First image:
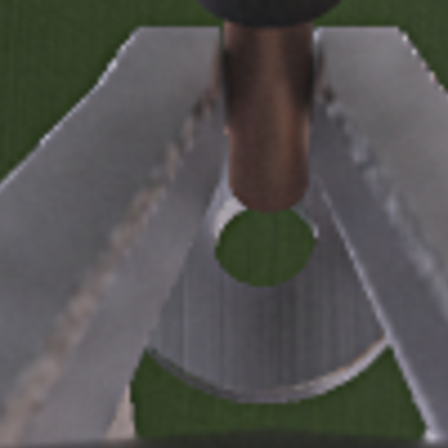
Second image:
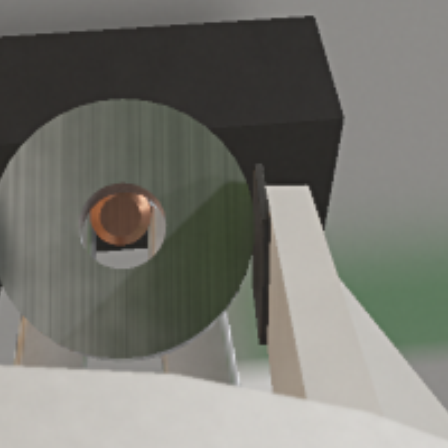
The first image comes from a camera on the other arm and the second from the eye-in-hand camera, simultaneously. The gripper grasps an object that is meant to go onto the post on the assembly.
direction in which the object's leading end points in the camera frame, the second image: [-0.01, 0.21, 0.98]
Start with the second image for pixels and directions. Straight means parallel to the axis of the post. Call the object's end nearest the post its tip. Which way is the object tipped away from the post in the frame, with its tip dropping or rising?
dropping
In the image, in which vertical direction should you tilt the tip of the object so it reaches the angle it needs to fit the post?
Up
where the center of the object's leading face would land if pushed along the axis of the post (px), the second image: [124, 228]
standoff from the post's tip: 0.006 m
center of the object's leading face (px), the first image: [263, 236]
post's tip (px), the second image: [120, 216]
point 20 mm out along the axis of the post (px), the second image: [119, 235]
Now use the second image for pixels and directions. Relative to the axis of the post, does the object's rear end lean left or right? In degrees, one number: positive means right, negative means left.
-3
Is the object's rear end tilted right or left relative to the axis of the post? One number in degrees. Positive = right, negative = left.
-3
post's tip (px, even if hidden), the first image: [268, 188]
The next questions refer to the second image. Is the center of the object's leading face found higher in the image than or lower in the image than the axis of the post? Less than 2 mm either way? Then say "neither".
neither
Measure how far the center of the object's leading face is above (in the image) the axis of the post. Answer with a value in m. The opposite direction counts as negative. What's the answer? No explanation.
-0.002
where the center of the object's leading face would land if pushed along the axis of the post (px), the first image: [263, 201]
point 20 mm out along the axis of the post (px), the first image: [268, 304]
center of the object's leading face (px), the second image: [124, 233]
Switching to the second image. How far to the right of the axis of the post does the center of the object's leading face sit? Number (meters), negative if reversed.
0.001
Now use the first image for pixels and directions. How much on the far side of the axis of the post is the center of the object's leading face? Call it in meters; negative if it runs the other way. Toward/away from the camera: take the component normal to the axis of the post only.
-0.002
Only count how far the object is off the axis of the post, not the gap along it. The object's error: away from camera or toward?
Toward the camera.
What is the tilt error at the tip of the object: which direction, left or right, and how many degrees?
Left, 3°
